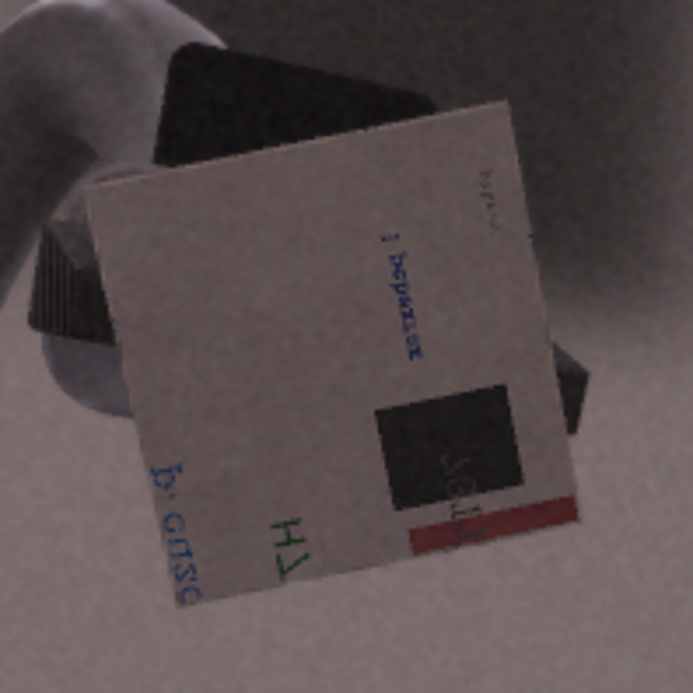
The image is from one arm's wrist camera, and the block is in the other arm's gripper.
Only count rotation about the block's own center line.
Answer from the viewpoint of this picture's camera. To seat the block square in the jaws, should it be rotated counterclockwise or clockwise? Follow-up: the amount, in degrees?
clockwise, 23°
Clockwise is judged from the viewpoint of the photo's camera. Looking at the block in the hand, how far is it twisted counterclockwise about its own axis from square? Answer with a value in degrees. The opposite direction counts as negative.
23
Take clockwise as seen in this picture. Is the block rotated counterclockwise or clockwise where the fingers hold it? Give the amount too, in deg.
counterclockwise, 23°
